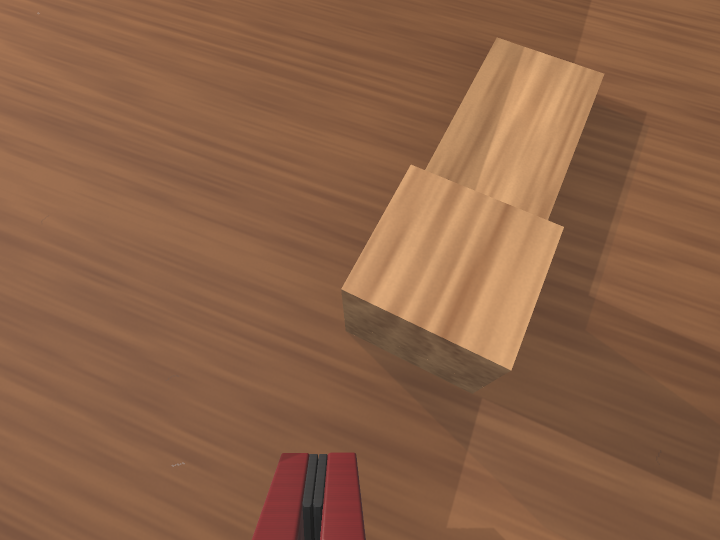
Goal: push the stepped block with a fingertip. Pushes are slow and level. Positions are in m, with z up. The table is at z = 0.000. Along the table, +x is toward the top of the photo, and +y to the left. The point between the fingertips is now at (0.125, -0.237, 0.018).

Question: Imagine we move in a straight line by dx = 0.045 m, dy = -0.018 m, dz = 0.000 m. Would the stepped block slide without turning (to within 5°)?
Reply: Yes

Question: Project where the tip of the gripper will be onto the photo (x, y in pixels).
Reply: (386, 310)
